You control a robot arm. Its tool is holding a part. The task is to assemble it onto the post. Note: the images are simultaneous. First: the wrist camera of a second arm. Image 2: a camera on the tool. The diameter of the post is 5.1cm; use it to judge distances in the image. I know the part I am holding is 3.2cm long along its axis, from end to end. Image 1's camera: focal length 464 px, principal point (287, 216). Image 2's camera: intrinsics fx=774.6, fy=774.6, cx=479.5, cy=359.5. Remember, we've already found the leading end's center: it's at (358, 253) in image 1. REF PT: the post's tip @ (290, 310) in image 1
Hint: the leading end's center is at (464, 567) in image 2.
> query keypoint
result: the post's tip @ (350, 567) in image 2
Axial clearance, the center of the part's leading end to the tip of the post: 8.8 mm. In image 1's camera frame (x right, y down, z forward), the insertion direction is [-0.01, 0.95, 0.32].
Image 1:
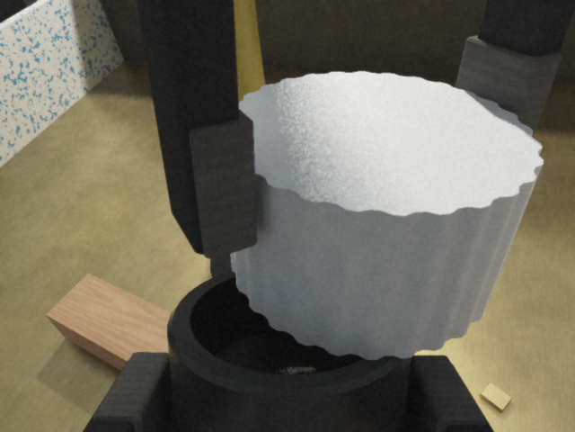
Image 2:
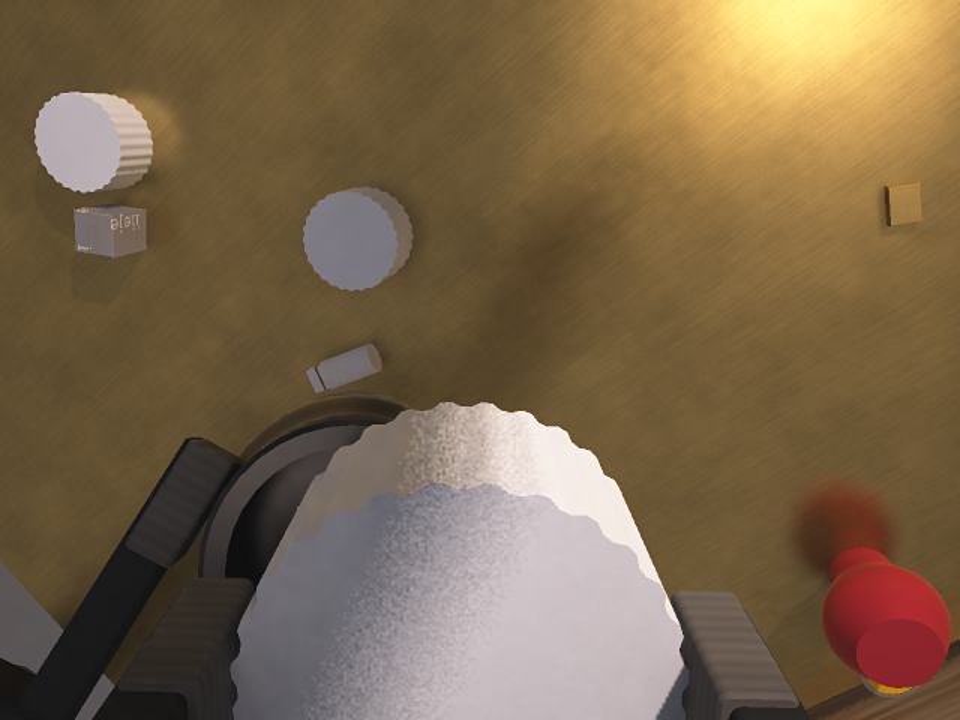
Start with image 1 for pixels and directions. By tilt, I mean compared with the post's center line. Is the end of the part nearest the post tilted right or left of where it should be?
left
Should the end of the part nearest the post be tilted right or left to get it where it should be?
right
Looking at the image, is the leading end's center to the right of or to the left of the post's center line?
Right
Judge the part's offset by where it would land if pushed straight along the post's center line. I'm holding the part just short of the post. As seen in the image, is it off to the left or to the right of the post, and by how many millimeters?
To the right, 14.4 mm
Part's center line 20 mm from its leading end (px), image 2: (461, 639)
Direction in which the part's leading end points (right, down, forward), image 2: [0.00, -0.24, 0.97]
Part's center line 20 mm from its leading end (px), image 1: (368, 178)
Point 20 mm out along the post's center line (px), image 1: (290, 221)
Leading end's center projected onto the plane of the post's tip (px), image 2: (457, 555)
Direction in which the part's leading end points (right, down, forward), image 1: [-0.01, 0.81, 0.59]
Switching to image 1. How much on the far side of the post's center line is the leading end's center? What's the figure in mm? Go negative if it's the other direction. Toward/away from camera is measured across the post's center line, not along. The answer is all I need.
11.8
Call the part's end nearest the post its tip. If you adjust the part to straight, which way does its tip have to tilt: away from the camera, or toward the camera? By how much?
Toward the camera, 17 degrees
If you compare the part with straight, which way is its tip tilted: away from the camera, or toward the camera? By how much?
Away from the camera, 17 degrees
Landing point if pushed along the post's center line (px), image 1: (356, 288)
